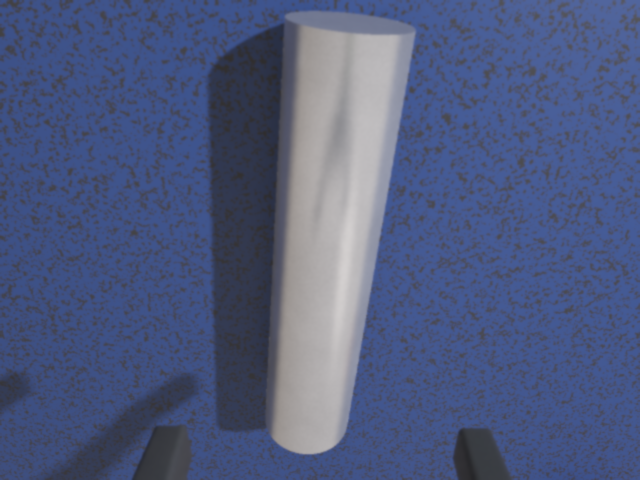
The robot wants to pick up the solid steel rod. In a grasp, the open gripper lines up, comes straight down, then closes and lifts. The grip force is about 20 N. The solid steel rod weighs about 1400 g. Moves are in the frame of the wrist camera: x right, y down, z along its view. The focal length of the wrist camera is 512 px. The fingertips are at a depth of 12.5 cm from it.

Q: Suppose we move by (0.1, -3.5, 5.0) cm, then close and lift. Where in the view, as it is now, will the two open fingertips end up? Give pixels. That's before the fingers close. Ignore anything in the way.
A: (230, 281) and (419, 282)

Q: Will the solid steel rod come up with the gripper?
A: No.

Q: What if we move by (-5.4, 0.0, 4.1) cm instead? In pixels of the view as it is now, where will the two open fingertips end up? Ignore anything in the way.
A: (55, 393) and (255, 394)

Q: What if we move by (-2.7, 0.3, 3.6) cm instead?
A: (134, 408) and (340, 410)
